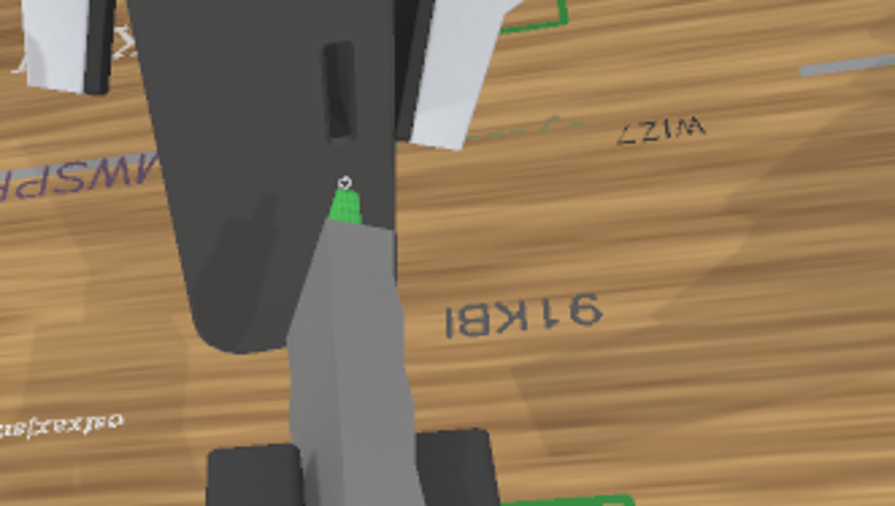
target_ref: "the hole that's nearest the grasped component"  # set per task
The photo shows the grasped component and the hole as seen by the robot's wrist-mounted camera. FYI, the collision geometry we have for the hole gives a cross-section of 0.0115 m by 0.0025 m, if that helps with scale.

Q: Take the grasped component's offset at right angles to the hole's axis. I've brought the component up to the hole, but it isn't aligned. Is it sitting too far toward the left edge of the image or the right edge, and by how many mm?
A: The left edge, 4.8 mm

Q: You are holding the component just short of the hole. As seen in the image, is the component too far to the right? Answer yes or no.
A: No

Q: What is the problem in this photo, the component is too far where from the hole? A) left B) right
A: A

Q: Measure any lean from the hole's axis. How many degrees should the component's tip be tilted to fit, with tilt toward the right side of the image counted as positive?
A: -7.4°

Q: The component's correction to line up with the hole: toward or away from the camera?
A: Toward

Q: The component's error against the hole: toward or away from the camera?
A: Away

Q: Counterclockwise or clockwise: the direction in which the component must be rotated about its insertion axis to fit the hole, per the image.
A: counterclockwise

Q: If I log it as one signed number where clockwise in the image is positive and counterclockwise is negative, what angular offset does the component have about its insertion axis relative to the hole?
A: 18.9°

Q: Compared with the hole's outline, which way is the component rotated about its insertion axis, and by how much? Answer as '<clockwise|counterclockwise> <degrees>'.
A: clockwise 18.9
